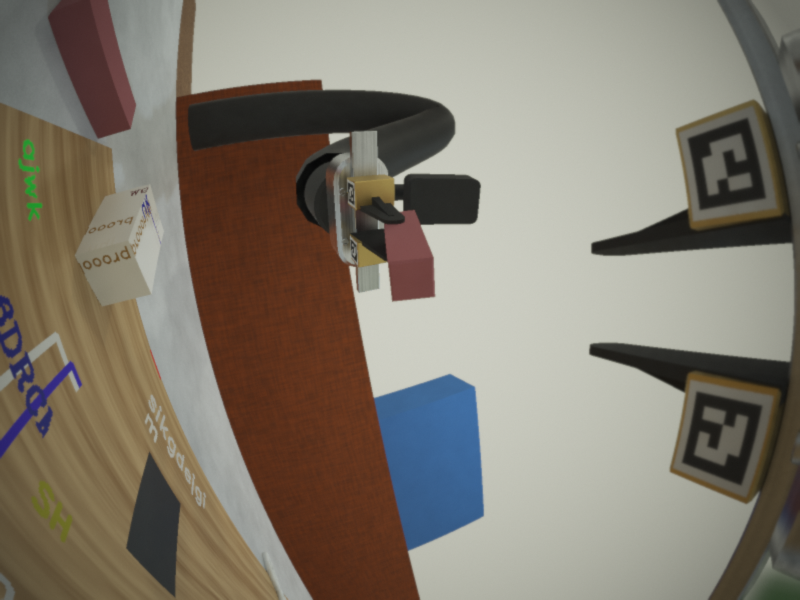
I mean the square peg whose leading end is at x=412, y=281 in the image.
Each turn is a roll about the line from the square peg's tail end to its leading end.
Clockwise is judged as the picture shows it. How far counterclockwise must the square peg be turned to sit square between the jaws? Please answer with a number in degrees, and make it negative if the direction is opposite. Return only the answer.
-5
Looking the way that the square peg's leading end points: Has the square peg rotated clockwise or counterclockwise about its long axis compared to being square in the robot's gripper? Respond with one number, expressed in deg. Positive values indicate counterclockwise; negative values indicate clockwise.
-5
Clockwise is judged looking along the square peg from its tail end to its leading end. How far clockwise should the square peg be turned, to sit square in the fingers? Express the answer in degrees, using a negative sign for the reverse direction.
-5
